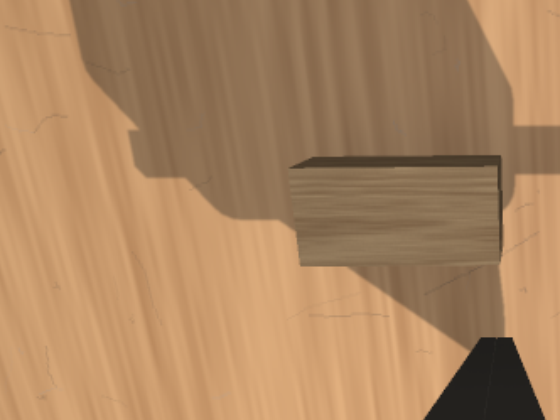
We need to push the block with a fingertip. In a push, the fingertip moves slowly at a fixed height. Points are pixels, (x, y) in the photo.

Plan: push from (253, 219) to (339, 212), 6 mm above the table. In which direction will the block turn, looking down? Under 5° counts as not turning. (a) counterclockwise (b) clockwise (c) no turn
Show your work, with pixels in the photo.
In the photo, it goes mostly right.
The center of mass is at (403, 209).
The push's line passes through the center of mass.
Pushing right, through the center of mass, slides it with almost no turn.
Answer: c
